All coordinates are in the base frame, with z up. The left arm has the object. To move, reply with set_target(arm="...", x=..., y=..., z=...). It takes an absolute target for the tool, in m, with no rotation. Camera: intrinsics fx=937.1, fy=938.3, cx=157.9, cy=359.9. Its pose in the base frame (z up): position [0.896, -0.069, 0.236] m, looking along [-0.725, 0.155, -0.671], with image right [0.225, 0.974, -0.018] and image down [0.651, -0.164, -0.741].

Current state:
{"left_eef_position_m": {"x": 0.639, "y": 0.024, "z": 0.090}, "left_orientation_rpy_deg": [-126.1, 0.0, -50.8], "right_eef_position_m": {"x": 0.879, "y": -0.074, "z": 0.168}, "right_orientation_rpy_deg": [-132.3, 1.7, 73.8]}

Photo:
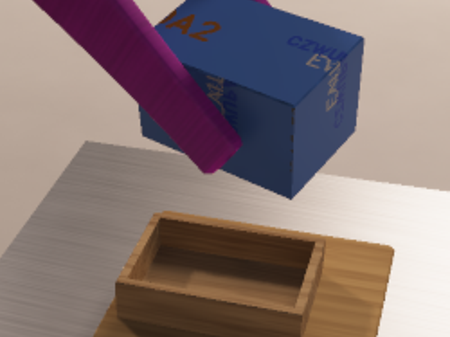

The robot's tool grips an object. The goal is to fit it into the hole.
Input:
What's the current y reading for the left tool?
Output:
0.024

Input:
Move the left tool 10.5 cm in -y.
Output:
set_target(arm="left", x=0.639, y=-0.081, z=0.090)

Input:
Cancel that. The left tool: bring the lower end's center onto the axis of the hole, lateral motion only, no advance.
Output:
set_target(arm="left", x=0.642, y=0.016, z=0.090)
